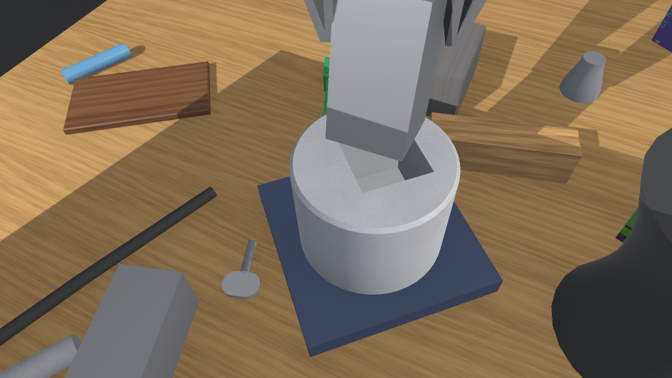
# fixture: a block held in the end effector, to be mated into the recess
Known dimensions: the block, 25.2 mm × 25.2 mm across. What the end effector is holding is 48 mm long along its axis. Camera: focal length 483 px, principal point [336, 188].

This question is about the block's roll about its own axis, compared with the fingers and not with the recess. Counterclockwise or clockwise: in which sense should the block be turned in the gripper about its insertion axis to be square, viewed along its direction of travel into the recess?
Counterclockwise
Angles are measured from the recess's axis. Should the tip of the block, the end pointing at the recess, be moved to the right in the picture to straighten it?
Yes
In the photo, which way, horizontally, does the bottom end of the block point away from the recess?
Left
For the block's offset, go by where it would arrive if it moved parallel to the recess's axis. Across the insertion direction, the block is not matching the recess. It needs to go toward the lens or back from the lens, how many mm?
Back from the lens, 4.5 mm.
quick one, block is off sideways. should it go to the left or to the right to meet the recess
to the right
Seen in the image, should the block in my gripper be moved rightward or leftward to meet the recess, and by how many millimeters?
Rightward, 3.0 mm
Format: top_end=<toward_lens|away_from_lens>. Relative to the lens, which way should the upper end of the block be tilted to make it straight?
top_end=toward_lens
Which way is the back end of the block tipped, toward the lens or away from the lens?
Away from the lens
